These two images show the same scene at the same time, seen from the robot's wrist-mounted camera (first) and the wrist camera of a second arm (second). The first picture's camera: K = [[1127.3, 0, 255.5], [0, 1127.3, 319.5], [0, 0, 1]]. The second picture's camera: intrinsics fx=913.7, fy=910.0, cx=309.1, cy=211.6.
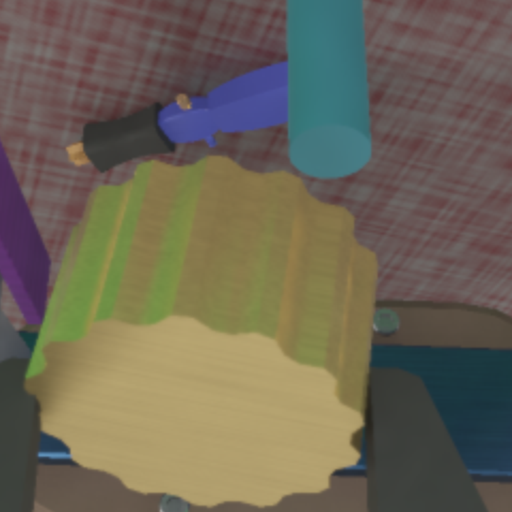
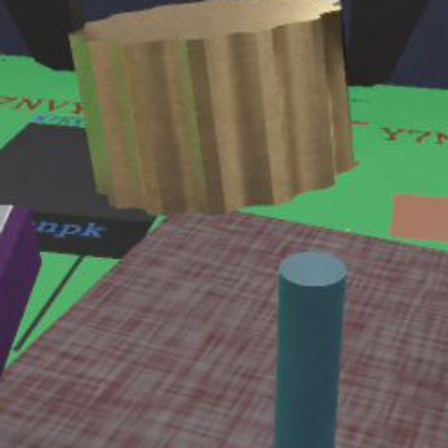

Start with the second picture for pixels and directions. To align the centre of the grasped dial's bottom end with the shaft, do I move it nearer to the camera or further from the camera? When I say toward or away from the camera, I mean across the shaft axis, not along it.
further
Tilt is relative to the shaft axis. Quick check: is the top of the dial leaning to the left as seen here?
Yes.
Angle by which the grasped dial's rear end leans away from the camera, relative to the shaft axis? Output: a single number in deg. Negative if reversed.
6.8
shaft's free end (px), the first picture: (330, 152)
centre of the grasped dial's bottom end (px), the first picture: (224, 268)
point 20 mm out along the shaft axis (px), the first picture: (336, 315)
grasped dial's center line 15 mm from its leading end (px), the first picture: (199, 392)
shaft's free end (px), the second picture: (312, 268)
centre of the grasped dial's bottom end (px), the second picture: (227, 170)
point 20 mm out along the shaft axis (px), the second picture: (320, 122)
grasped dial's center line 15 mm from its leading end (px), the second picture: (210, 45)
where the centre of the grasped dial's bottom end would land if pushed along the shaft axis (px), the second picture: (227, 270)
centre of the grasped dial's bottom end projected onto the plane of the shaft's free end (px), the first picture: (227, 158)
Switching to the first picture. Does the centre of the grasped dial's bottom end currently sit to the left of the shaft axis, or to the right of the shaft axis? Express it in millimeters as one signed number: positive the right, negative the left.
-10.8
